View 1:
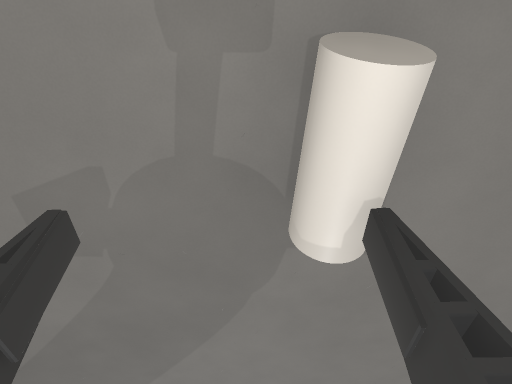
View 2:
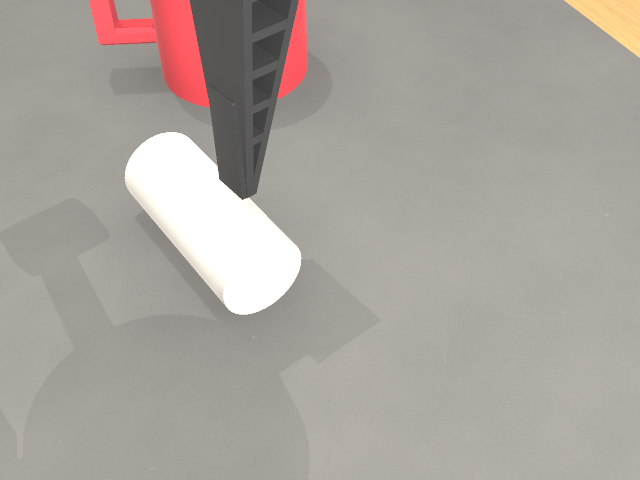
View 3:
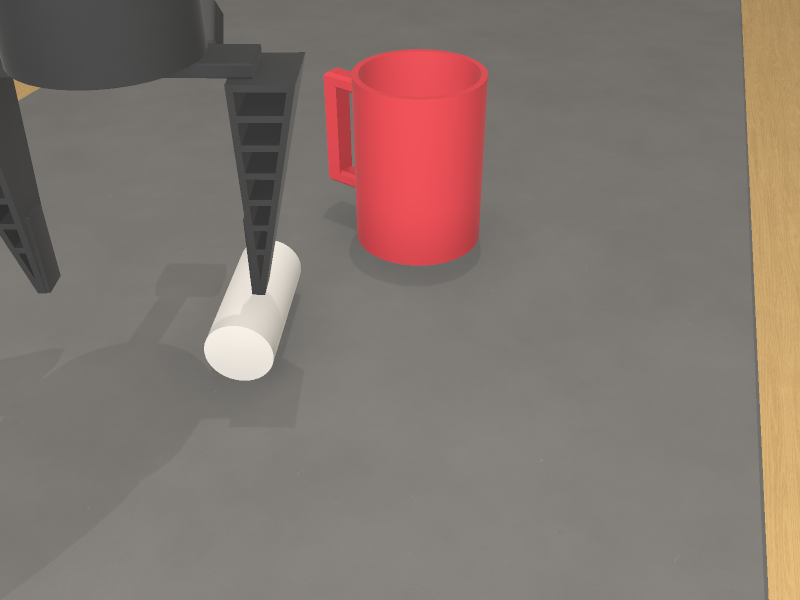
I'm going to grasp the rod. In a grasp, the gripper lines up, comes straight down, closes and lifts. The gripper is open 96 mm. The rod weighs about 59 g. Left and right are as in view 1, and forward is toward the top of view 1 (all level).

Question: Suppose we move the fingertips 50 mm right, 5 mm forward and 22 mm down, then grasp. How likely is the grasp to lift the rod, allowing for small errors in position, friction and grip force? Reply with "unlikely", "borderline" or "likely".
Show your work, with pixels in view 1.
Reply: Open fingertips: (229, 175) and (485, 173)
Their height above the table: 16 mm
Way in: clear.
The fingers overlap it by 17 mm from their tips.
Width at the pads: 32 mm
Once gripped, the pads press on it head-on.
Weight: about 59 g
Center of mass: (347, 157), 8 mm horizontally from the middle of where it's gripped
The pads can hold that.
Answer: likely

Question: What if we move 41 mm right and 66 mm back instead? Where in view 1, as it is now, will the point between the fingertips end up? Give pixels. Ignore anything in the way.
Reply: (321, 332)
